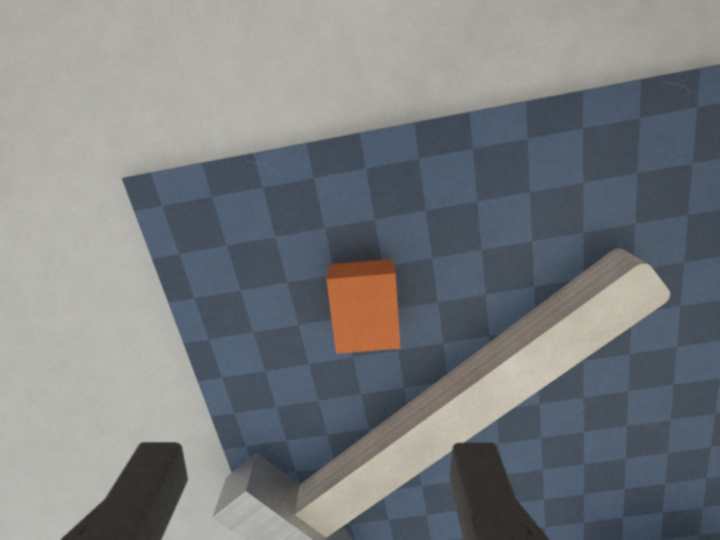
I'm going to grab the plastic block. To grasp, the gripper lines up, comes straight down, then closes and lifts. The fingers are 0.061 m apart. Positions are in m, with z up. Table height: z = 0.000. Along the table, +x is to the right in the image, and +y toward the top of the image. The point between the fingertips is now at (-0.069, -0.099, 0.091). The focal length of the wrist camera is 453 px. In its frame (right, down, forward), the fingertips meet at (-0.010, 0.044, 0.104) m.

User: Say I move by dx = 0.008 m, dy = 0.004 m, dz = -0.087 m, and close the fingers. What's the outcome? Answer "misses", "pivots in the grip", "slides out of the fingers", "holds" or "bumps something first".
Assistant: holds

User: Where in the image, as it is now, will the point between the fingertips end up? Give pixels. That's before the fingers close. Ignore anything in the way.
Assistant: (357, 292)

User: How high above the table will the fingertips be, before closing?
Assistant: 0.005 m
